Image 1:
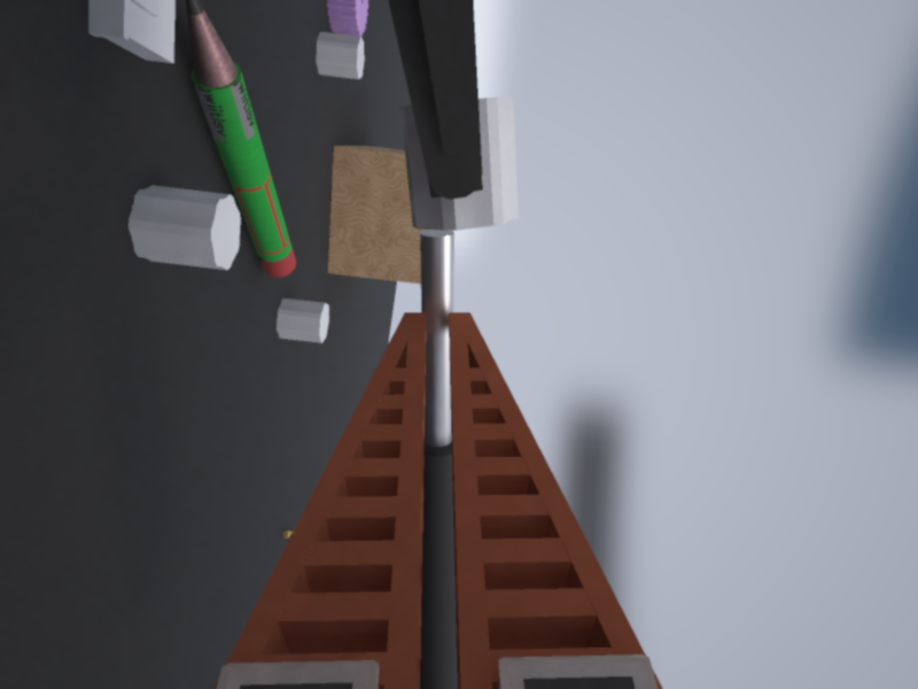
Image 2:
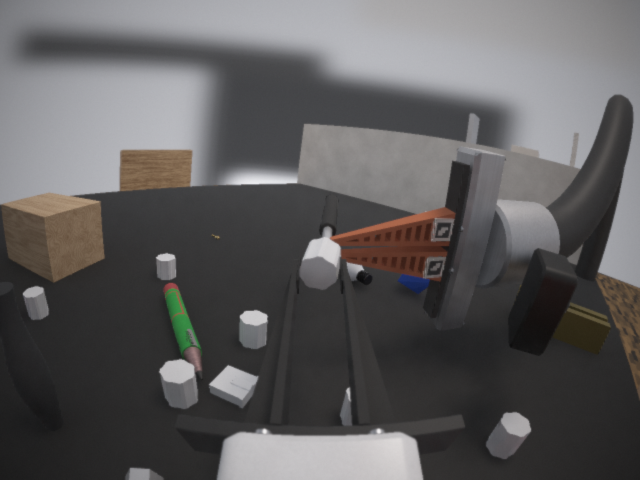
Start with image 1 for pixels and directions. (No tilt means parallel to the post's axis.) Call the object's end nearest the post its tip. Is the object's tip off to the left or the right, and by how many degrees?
The right, 5.2°

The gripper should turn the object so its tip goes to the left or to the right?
So the tip goes to the left.

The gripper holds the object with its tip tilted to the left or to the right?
The tip is tilted to the right.

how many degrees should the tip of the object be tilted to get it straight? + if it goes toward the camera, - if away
-4.7°

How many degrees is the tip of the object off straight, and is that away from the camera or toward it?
4.7°, toward the camera

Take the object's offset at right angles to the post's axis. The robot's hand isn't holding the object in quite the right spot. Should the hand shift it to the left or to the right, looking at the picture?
It should shift it to the left.

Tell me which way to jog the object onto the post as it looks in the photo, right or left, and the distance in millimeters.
Left, 5.7 millimeters

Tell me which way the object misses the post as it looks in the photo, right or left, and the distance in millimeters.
Right, 5.7 millimeters
